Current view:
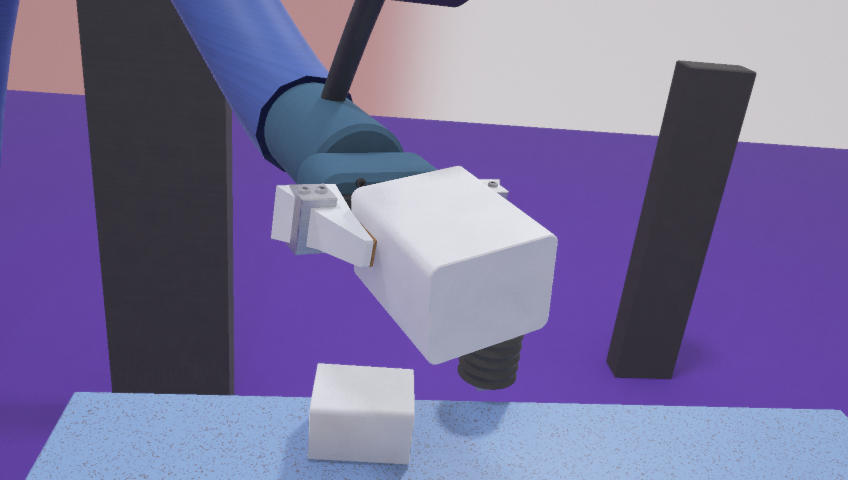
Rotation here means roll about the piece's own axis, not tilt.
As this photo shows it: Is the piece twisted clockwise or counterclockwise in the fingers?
Counterclockwise

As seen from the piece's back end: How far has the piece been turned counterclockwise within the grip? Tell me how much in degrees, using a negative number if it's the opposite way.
-11

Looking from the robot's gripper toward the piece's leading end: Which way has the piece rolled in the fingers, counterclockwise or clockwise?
Clockwise

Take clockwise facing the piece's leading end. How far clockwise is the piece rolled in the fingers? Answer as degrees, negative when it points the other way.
-11
